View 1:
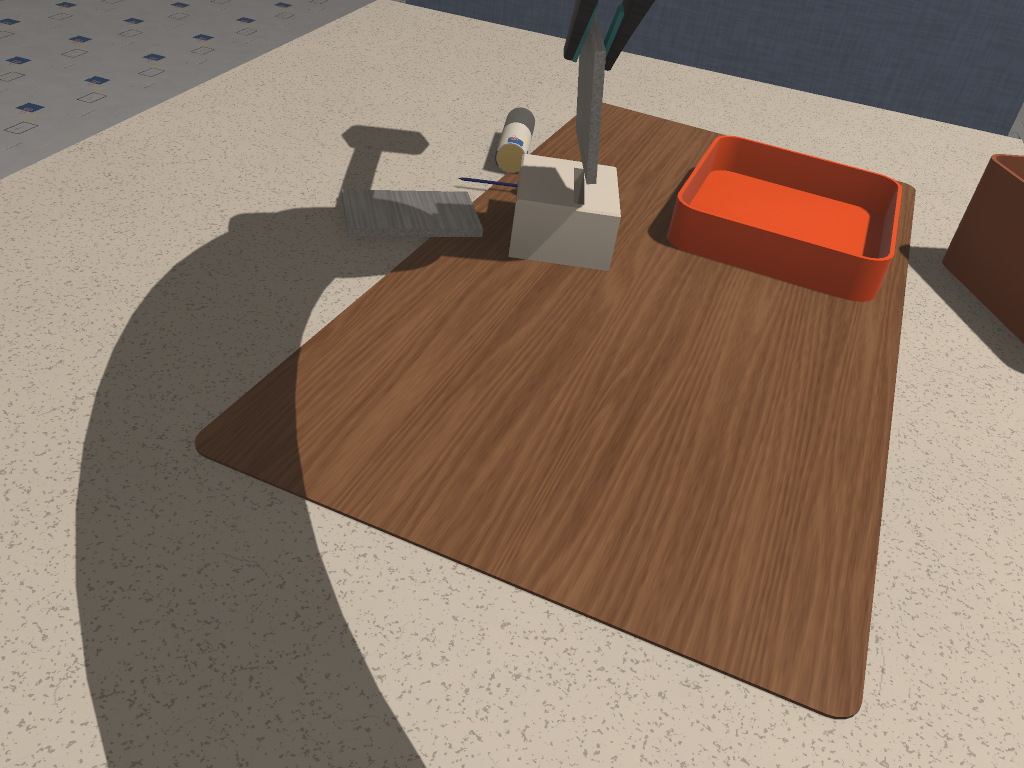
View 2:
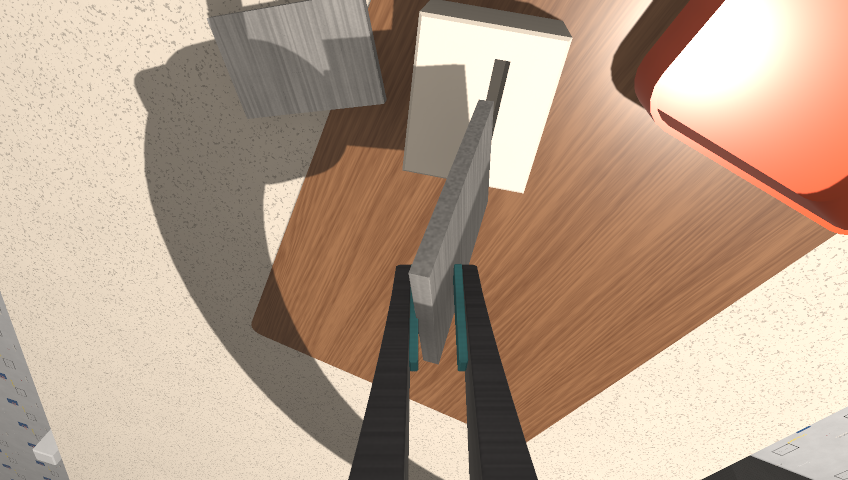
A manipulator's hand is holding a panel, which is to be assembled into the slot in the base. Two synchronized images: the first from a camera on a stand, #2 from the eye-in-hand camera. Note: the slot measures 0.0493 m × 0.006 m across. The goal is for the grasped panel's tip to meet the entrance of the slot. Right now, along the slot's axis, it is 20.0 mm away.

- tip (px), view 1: (585, 156)
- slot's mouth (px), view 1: (579, 185)
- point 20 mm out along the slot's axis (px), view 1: (585, 151)
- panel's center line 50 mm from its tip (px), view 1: (590, 73)
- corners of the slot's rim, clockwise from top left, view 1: (573, 167), (584, 169), (584, 204), (573, 203)
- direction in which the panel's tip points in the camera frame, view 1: [0.01, 0.63, 0.78]
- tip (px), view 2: (483, 155)
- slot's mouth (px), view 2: (488, 121)
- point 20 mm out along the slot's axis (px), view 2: (487, 141)
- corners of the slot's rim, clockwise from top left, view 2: (495, 58), (510, 61), (483, 174), (470, 172)
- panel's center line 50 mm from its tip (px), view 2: (450, 254)
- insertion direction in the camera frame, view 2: [0.15, -0.59, 0.79]
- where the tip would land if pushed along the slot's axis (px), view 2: (485, 135)
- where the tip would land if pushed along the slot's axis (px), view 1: (579, 190)
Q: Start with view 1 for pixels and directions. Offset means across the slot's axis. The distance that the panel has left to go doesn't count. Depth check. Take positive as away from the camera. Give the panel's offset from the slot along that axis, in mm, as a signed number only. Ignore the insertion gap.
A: -6.1
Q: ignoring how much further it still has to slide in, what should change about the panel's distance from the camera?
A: make it farther
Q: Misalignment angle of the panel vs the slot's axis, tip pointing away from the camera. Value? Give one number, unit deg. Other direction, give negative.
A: 15
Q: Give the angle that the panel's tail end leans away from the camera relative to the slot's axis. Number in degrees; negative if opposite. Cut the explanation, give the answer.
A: -15
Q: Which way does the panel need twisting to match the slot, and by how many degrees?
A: Clockwise, 8°
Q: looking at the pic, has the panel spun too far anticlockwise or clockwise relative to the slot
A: anticlockwise
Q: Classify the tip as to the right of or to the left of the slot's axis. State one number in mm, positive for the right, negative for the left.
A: 0.6
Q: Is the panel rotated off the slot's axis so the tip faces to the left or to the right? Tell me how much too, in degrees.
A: right, 6°
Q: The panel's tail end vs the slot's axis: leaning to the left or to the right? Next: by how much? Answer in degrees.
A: left, 6°
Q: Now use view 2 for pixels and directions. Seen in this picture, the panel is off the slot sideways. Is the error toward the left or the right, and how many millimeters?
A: Toward the left, 0.7 mm
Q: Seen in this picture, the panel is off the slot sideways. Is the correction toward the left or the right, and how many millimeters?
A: Toward the right, 0.7 mm
